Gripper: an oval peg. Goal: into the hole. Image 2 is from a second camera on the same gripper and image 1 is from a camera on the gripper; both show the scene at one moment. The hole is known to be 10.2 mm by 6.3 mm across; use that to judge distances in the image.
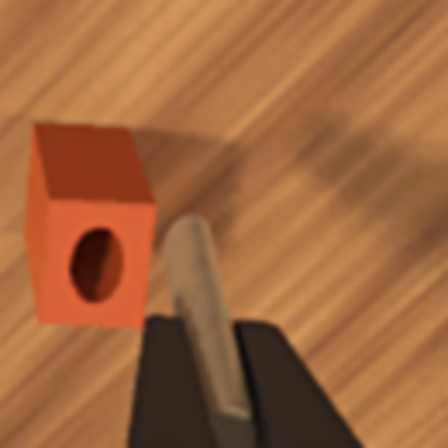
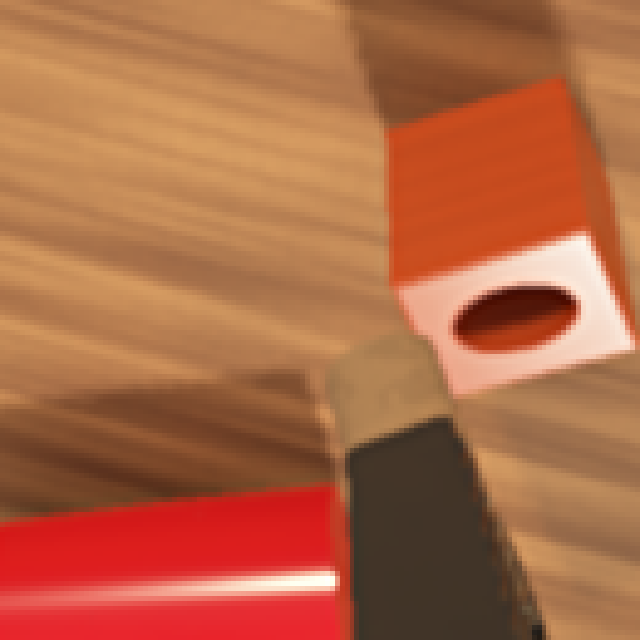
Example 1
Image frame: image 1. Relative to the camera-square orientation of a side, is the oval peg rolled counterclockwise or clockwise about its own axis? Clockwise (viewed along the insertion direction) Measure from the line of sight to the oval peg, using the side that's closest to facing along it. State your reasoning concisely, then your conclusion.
Across its tip, its midline runs from (163, 244) to (210, 248)
Square to the camera, that would run from (163, 250) to (210, 242)
So it's rolled about 17° clockwise
Answer: Clockwise
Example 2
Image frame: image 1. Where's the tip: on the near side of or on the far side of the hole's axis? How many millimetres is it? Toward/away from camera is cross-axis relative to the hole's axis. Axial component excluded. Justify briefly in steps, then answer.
Image 1: tip at (187, 246), hole at (96, 266)
Image 2: tip at (378, 362), hole at (515, 319)
Let g be the gap along the axis, d the offset away from image 1's camera, and s the offset to the right in image 1
s ≈ 10.3 mm
In image 1 it looks 0.0 mm out along the axis: 0.48 g + 0.87 d - 0.05 s = 0.0
In image 2 it looks 2.6 mm out along the axis: 0.61 g - 0.46 d - 0.64 s = 2.6
Solving: g = 11.0 mm, d = -5.5 mm
Answer: 5.5 mm to the near side
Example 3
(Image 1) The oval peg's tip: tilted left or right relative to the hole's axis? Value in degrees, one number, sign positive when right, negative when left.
5
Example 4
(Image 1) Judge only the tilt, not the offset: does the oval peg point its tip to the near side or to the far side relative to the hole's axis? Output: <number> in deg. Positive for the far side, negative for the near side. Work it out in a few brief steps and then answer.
Tip at (187, 246)
20 mm back along its center line: (212, 373)
If it were straight, that would be at (223, 343)
The difference has a component of 28.1 px to the far side
At about 9.02 px/mm, that's 28.1 / 9.02 = 3.1 mm
Its rear end leans asin(3.1 / 20) = 9° that way, so its tip points to the near side
Answer: -9
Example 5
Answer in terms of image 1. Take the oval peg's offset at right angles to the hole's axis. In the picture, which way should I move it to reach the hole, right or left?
left
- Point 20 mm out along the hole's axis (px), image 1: (119, 357)
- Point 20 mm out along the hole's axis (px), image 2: (534, 489)
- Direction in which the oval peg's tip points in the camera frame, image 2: [-0.01, -0.44, 0.90]
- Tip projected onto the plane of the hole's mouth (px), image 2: (376, 276)
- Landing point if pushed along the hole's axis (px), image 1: (170, 202)
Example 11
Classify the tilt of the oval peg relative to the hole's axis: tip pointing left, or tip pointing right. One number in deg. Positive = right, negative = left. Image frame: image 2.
-10
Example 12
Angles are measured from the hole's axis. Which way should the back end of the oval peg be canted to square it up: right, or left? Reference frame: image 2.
It should be canted left.
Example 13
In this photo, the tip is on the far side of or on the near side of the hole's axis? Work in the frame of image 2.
Near side
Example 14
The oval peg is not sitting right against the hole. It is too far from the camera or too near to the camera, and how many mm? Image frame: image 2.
Too near to the camera, by 4.7 mm.
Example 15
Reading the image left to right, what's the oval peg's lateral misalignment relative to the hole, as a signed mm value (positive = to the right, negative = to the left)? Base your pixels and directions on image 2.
-10.6 mm
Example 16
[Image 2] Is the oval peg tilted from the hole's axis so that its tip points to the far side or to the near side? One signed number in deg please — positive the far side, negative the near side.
1
